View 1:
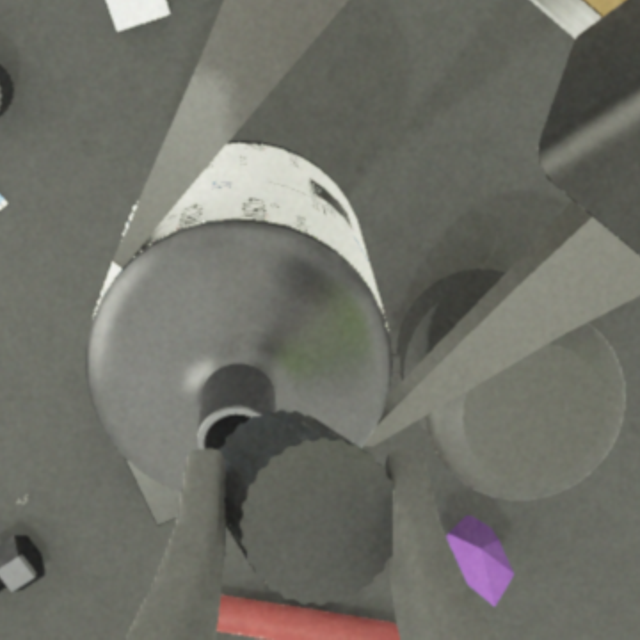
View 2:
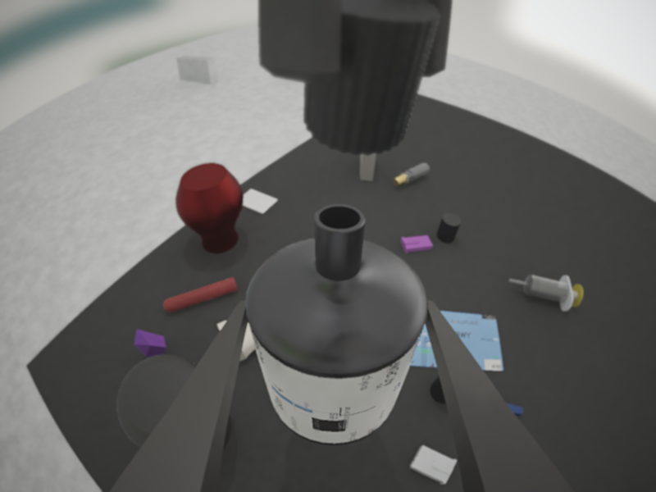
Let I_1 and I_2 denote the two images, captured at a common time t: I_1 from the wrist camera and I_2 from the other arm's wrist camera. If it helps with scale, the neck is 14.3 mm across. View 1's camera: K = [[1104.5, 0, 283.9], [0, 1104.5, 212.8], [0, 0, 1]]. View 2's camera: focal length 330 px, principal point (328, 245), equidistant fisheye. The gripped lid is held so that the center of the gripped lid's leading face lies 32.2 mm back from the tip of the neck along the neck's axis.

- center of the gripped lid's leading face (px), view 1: (280, 479)
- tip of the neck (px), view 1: (236, 443)
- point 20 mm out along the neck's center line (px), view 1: (234, 505)
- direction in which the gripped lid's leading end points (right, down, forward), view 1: [-0.20, 0.03, 0.98]
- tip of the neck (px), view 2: (339, 217)
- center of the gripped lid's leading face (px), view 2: (355, 119)
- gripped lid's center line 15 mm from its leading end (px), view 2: (365, 52)
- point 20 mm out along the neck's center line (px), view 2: (341, 150)
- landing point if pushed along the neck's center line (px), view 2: (349, 247)
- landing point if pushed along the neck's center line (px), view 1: (276, 382)
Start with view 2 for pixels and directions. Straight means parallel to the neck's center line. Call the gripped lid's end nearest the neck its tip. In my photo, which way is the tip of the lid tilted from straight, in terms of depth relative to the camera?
Away from the camera
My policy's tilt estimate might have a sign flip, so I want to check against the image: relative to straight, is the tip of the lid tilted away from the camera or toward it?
The tip is tilted away from the camera.
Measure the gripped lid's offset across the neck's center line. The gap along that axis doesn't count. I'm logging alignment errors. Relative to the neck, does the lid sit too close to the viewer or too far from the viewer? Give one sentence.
It sits too close to the viewer.
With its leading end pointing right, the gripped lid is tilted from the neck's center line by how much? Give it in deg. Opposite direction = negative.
-4.7
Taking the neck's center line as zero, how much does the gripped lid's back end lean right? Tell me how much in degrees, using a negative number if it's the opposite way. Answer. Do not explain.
+4.7
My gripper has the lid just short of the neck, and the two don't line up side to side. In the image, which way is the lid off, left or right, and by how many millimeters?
Right, 2.8 mm
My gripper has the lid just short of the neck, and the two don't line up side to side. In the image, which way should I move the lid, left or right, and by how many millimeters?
Left, 2.8 mm
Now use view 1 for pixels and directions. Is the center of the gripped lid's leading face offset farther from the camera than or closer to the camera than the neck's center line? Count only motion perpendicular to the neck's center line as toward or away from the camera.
closer
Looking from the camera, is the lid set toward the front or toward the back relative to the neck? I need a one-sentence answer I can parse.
It is set toward the front.
